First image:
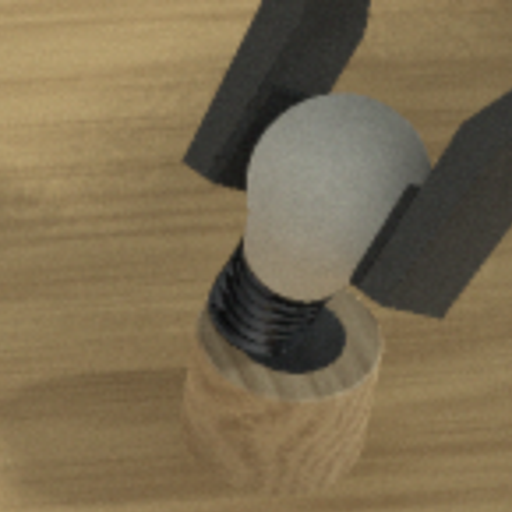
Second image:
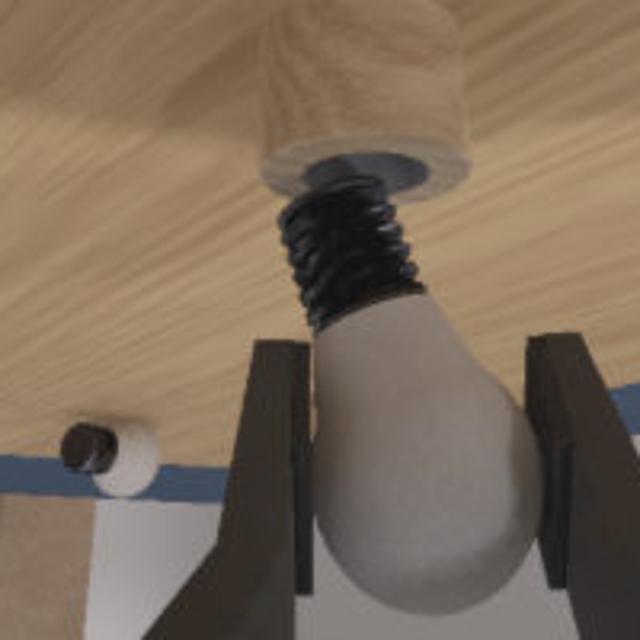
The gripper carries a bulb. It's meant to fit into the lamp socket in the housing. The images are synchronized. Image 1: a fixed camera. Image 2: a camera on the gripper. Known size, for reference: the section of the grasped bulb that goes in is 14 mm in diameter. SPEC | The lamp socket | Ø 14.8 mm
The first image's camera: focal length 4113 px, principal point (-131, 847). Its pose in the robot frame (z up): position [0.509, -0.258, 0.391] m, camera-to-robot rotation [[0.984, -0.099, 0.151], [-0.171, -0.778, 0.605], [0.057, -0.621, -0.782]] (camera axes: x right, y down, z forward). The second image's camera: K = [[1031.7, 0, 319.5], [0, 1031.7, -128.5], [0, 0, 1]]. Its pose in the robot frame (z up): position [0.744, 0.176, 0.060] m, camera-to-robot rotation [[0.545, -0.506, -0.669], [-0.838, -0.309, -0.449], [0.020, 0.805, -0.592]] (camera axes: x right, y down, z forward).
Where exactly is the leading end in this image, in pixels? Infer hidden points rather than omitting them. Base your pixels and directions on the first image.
(254, 314)
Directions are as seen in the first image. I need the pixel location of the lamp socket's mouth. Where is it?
(289, 333)
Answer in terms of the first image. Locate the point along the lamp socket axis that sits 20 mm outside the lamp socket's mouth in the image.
(311, 219)
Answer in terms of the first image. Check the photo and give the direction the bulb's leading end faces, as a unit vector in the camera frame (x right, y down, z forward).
[-0.28, 0.43, 0.86]
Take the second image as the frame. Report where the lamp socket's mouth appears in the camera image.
(365, 175)
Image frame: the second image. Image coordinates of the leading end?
(330, 202)
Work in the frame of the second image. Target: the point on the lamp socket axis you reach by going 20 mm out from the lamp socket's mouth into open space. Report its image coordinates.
(374, 365)
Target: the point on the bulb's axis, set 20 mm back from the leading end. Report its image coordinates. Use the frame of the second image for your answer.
(392, 381)
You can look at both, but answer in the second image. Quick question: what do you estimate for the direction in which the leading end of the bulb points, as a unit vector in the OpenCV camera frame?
[-0.32, -0.74, 0.59]
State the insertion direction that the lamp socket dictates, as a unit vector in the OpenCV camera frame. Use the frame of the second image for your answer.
[-0.02, -0.81, 0.59]
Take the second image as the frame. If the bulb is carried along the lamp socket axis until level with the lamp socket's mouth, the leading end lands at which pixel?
(330, 184)
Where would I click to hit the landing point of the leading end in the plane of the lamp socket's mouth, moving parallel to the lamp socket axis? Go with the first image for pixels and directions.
(252, 325)
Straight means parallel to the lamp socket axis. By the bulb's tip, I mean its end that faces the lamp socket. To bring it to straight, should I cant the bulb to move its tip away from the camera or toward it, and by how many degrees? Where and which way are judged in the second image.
Tip toward the camera, 2°
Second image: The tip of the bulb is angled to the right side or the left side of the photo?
It is angled to the left side.
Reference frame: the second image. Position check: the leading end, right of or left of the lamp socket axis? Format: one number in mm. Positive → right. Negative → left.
-4.1
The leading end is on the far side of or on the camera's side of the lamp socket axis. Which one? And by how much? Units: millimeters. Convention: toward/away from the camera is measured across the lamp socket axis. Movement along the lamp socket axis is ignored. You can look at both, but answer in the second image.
2.6 mm to the far side
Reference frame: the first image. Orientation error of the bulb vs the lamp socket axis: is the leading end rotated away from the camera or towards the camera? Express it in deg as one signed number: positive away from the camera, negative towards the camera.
+9
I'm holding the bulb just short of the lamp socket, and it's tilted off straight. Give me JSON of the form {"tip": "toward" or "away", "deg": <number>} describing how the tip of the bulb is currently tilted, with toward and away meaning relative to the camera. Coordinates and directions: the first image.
{"tip": "away", "deg": 9}
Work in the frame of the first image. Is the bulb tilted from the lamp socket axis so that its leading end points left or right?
Left
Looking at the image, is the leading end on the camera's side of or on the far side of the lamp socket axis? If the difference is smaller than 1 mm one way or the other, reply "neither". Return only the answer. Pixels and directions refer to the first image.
neither
